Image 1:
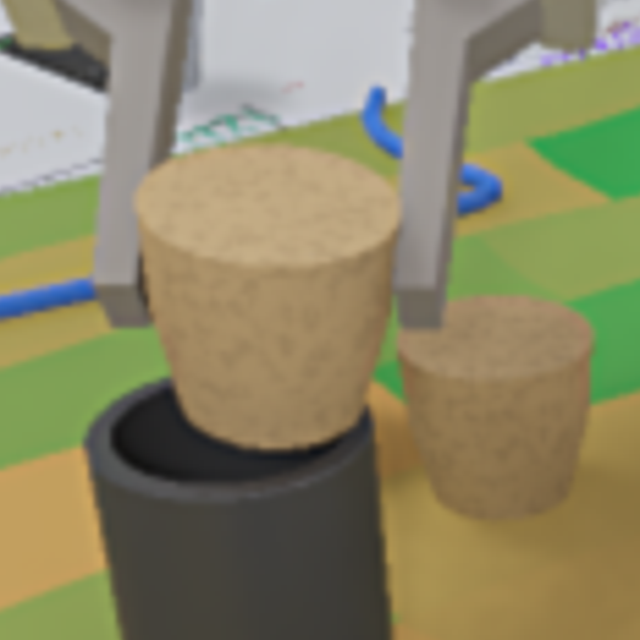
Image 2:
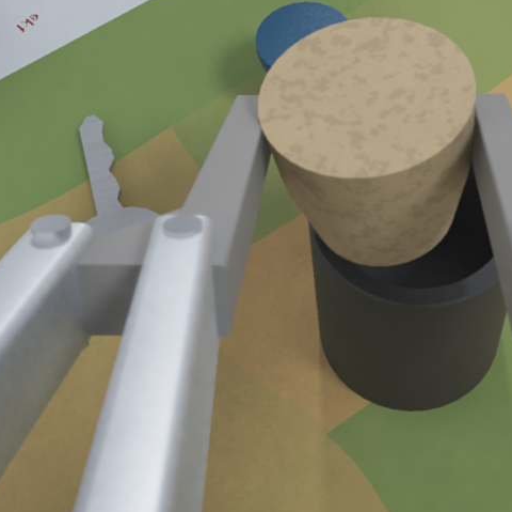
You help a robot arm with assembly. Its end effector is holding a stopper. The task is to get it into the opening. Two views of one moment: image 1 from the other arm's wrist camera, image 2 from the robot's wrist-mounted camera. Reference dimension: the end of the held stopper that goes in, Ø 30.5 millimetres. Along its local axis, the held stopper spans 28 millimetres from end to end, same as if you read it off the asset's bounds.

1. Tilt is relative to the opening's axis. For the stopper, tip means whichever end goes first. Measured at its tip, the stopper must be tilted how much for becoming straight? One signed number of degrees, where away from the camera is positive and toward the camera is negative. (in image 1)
-6°

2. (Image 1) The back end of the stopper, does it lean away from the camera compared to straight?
No

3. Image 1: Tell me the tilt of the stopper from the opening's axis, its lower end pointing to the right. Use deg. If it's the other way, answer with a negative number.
-5

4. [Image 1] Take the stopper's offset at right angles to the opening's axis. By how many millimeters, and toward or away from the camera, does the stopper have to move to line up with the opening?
0.6 mm toward the camera.

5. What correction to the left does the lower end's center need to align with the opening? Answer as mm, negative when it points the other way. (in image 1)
+6.1

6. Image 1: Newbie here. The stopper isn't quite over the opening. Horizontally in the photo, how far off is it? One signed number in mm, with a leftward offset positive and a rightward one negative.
-6.1 mm
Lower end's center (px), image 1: (273, 398)
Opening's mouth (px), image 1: (230, 426)
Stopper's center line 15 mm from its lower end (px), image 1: (271, 298)
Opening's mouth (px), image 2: (416, 207)
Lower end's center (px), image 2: (383, 207)
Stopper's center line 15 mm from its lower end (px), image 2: (374, 150)
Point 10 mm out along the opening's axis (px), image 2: (419, 175)
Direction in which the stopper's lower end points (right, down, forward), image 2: [0.17, 0.63, 0.76]
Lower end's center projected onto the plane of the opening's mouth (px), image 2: (383, 217)
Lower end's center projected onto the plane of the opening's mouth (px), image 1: (276, 420)

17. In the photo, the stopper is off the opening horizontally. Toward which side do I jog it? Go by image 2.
The right side

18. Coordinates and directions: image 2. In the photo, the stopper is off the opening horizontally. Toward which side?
The left side
